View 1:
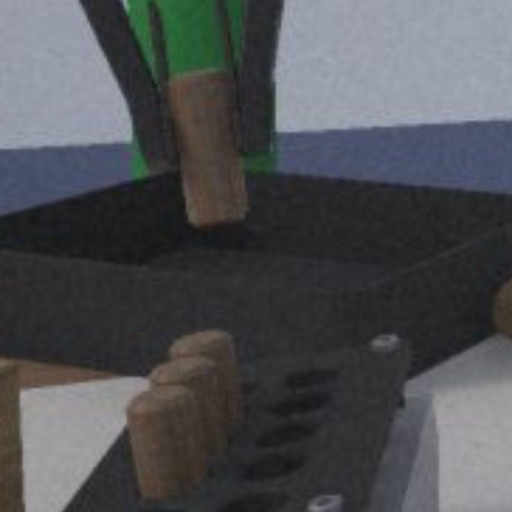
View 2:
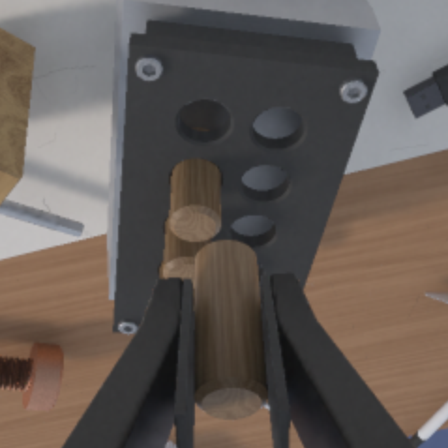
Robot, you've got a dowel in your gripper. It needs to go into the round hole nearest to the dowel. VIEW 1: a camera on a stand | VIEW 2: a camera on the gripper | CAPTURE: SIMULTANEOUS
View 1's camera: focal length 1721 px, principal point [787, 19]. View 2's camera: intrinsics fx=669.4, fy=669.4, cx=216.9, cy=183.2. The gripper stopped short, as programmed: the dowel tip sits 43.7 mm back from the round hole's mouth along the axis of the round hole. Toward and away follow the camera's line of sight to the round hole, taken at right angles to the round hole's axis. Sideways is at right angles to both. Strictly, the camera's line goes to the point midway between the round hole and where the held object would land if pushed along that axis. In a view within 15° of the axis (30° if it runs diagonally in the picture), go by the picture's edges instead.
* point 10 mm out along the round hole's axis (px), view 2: [204, 146]
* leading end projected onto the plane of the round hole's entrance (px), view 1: [249, 391]
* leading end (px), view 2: [225, 256]
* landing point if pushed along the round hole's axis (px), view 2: [222, 137]
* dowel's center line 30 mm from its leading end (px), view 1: [200, 100]

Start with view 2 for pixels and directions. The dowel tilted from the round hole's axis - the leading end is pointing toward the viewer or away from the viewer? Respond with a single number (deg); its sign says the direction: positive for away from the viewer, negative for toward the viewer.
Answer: 0.3
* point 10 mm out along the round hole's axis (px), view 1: [224, 350]
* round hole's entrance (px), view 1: [230, 389]
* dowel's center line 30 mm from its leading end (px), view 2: [230, 373]

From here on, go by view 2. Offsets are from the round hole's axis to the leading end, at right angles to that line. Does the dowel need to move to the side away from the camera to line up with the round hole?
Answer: No

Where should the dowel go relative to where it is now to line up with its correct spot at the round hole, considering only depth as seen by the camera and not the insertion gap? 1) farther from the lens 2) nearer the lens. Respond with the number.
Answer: 2
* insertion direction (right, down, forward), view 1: [0.12, 0.98, 0.13]
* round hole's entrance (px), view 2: [204, 123]
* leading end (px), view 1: [219, 220]
